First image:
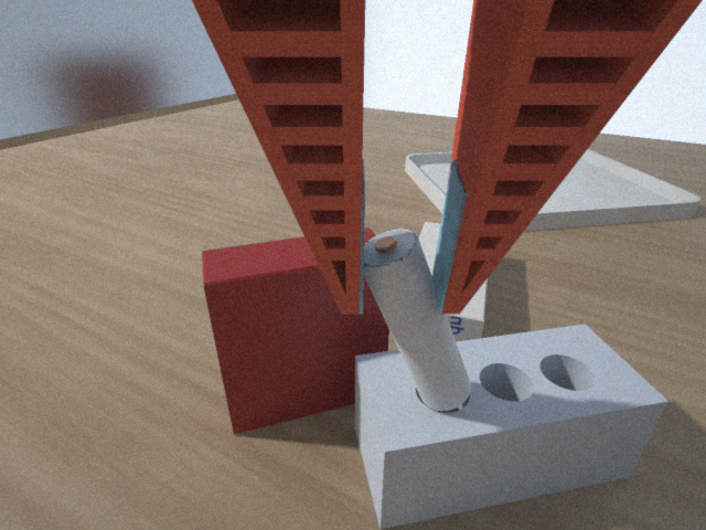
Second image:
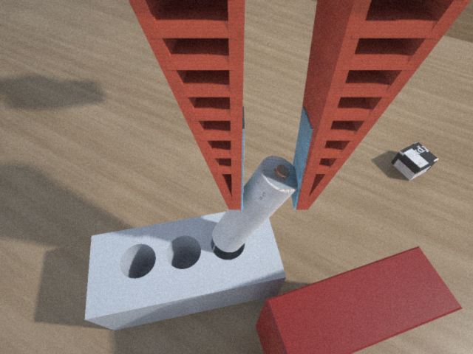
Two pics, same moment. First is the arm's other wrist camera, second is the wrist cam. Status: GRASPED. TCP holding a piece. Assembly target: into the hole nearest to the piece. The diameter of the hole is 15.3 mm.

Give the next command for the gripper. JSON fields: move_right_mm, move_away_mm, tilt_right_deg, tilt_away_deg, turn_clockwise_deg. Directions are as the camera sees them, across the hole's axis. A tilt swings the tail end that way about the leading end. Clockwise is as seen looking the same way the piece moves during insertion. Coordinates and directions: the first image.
{"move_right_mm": -0.8, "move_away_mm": 1.7, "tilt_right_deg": 20, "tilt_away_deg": 10, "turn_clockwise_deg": 0}

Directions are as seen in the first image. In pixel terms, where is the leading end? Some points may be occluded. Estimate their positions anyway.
[445, 389]

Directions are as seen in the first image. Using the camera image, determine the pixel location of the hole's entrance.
[442, 391]

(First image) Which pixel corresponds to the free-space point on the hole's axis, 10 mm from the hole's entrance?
[446, 365]

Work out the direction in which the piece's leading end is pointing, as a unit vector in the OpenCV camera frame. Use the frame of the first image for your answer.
[0.37, 0.78, 0.51]

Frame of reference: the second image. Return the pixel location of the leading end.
[227, 237]

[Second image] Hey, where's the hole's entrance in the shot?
[227, 243]

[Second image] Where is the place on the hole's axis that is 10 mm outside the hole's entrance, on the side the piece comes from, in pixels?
[227, 234]

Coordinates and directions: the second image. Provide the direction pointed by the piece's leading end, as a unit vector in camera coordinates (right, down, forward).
[-0.37, 0.57, 0.74]

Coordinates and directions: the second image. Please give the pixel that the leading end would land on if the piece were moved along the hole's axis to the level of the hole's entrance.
[227, 239]

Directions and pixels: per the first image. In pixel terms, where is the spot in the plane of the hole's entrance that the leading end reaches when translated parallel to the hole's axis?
[444, 396]

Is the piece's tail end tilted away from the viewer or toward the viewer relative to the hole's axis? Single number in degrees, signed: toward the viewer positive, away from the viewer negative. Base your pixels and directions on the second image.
-2

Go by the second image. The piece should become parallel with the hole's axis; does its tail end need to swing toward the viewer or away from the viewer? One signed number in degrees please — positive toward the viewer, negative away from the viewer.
+2

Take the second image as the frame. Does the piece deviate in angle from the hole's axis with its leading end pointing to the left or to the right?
left
